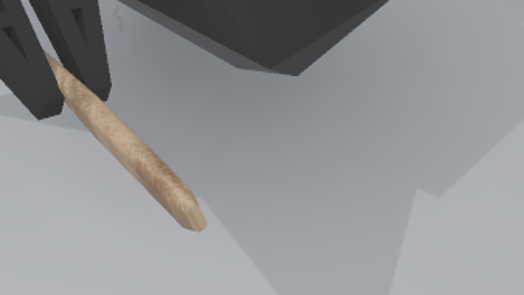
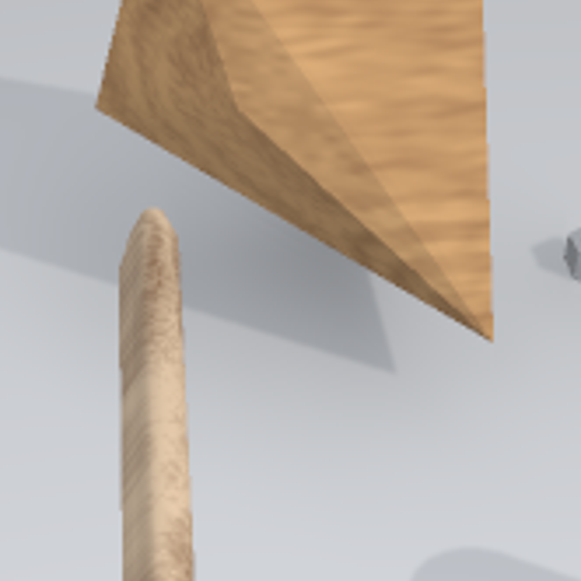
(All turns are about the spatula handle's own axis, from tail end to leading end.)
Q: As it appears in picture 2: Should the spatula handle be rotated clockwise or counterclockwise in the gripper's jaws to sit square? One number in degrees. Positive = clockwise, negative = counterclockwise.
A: -20
